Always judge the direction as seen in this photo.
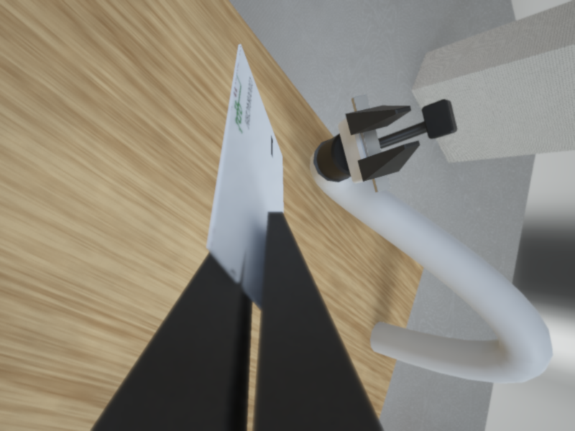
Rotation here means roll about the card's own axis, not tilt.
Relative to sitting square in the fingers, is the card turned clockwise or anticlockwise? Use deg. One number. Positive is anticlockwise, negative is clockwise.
15
